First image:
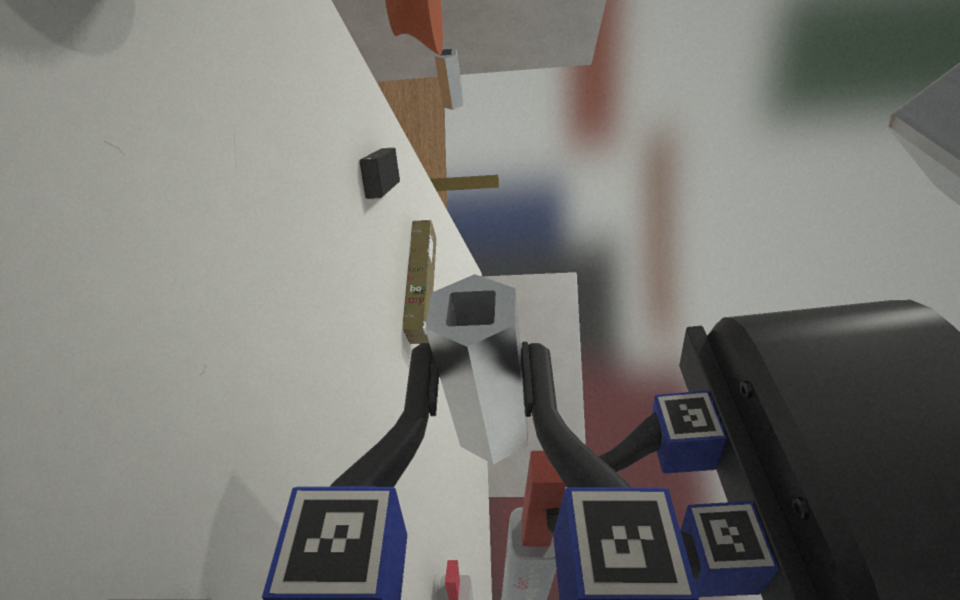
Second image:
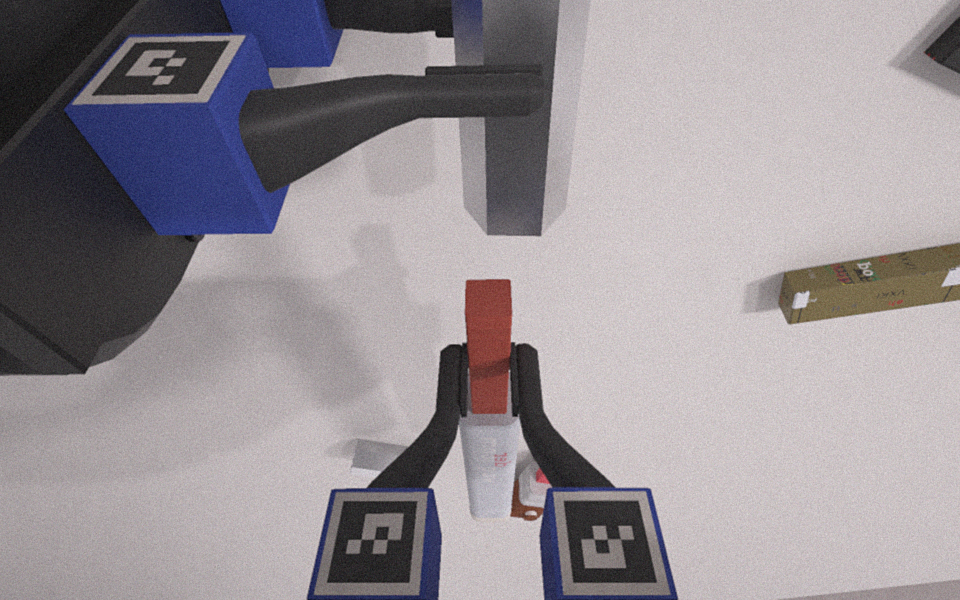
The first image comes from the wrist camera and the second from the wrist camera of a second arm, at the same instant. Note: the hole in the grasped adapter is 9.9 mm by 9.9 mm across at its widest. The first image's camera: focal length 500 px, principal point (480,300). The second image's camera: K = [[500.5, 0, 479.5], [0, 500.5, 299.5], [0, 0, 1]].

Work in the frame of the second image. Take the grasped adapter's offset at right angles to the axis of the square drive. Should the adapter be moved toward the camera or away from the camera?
toward the camera
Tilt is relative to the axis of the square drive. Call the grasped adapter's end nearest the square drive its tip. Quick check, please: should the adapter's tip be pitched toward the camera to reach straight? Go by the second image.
No
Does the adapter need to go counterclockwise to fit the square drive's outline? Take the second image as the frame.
Yes
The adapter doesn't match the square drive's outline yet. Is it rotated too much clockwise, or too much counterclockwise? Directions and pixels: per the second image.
It's rotated too much clockwise.
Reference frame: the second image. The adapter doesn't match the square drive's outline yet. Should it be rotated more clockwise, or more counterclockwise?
It should be rotated more counterclockwise.
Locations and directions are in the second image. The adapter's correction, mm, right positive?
-4.9 mm
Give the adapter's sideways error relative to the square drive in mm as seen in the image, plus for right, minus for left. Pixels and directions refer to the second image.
+4.9 mm
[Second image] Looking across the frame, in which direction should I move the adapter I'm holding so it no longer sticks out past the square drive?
To the left.
